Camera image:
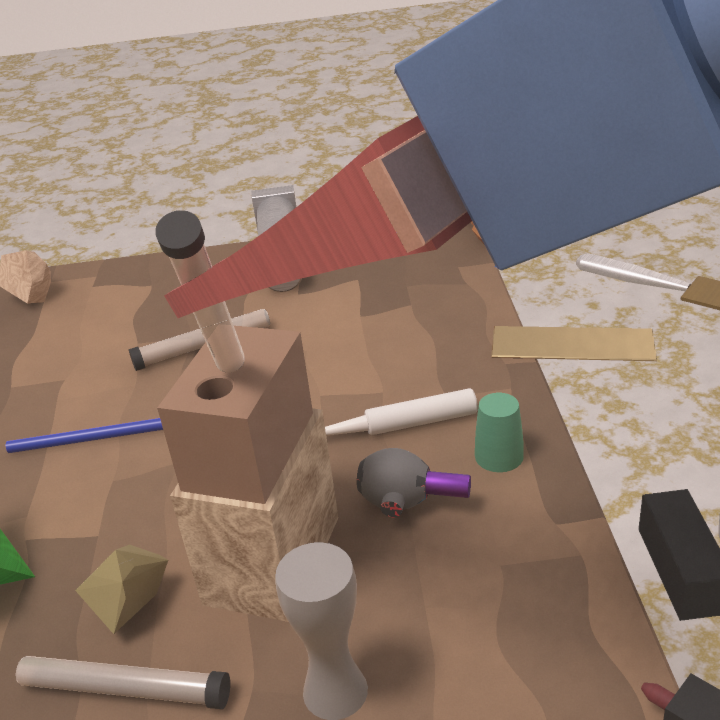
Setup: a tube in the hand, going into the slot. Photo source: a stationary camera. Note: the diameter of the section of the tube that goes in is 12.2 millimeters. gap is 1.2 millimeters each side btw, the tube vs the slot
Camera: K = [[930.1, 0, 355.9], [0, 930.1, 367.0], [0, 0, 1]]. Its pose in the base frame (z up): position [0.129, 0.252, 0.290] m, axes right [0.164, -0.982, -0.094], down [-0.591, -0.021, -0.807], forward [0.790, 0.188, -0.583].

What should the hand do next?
Swing the tube's rear end 5 degrees right and 27 degrees away from the camera, pivoting on its leading end. Shift the tube 0.009 m left and 0.007 m towards the camera. Then guide it straight in.
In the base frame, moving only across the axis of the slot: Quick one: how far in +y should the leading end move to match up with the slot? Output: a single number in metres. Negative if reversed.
0.005
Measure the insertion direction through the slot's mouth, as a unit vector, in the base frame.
[0.00, 0.00, -1.00]
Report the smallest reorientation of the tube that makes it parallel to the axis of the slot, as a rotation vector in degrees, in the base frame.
[-6, 27, 0]
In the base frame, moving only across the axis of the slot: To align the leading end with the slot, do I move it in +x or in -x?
-x
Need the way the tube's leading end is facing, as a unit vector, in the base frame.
[0.45, 0.10, -0.89]
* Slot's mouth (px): (214, 387)
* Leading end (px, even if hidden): (230, 360)
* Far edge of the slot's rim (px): (212, 377)
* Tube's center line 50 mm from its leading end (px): (205, 297)
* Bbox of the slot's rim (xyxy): [196, 376, 232, 398]
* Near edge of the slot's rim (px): (216, 397)
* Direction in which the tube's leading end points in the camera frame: [0.06, 0.44, 0.89]
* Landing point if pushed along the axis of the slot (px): (233, 373)
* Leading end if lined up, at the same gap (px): (211, 373)
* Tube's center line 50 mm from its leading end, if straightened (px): (207, 252)
